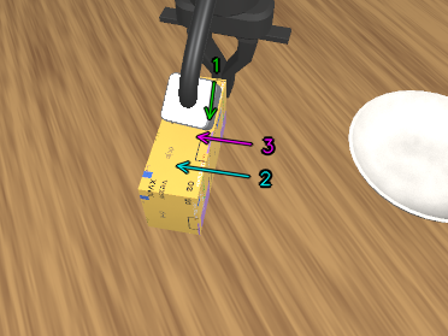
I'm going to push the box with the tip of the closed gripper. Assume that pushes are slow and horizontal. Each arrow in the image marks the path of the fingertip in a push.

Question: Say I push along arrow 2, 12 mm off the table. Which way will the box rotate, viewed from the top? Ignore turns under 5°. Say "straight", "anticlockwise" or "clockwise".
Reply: clockwise
